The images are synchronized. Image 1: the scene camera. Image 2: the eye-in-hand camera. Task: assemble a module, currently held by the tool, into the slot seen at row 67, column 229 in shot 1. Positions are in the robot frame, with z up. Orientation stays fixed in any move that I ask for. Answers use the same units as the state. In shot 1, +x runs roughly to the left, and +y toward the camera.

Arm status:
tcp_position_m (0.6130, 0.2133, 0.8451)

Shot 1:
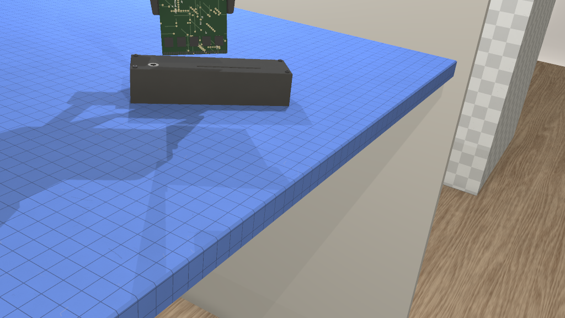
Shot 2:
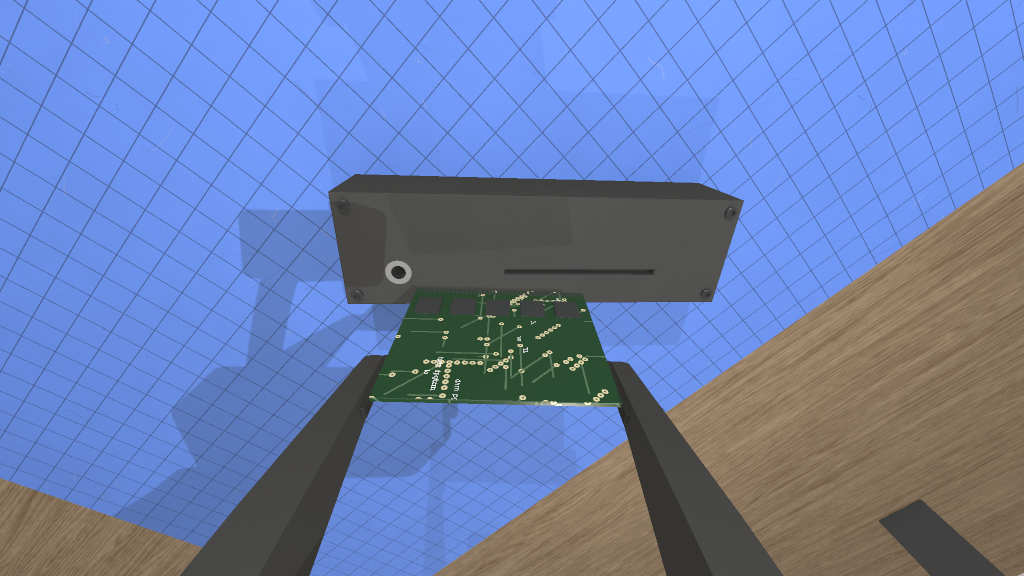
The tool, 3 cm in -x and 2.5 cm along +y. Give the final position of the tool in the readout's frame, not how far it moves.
(0.5830, 0.2383, 0.8451)
